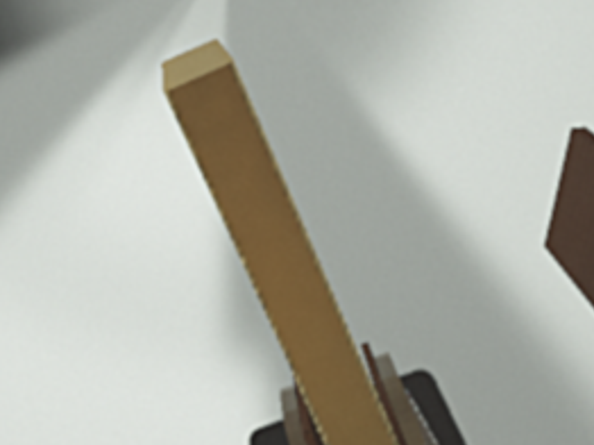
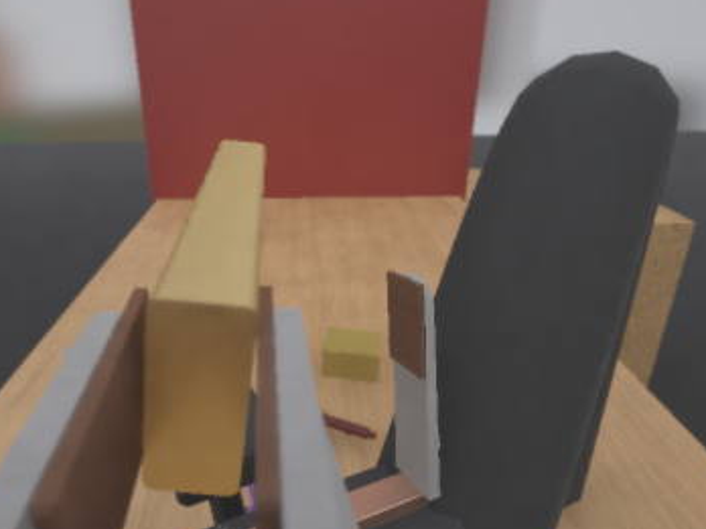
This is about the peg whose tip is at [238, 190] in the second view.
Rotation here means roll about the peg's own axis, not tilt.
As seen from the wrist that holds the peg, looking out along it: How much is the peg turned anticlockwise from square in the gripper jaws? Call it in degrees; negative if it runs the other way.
-7

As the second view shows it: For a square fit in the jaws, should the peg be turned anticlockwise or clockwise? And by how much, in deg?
Anticlockwise, 7°
